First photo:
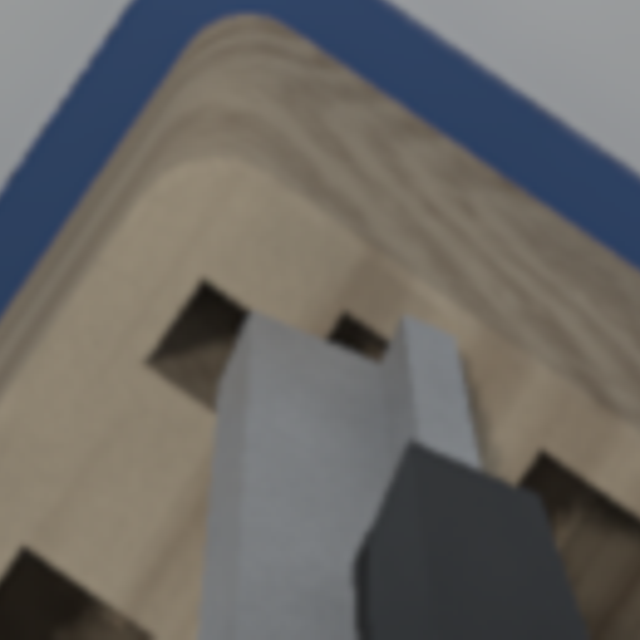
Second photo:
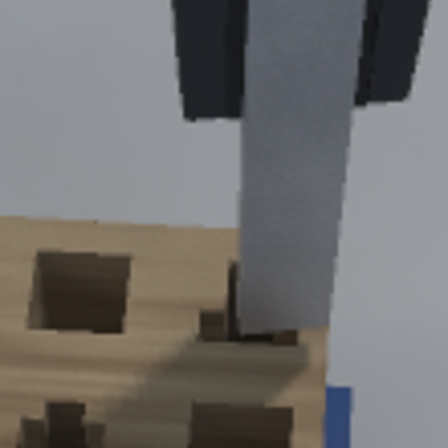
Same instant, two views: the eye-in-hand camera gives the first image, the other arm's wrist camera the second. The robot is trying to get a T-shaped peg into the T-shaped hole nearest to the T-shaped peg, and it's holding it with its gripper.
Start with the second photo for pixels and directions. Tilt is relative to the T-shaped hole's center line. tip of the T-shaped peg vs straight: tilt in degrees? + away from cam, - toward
+2°
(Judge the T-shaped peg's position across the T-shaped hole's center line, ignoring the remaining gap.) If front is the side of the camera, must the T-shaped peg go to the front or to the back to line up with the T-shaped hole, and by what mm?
To the back, 3.1 mm.
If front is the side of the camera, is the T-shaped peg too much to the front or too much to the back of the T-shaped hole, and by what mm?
Too much to the front, 3.1 mm.
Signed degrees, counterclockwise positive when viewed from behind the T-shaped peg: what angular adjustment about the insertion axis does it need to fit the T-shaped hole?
-11
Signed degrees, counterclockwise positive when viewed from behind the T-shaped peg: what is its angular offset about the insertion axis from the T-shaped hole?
+11
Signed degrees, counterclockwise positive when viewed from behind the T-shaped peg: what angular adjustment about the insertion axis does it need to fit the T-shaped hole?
-11
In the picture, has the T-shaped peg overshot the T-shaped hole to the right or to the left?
It has overshot to the right.
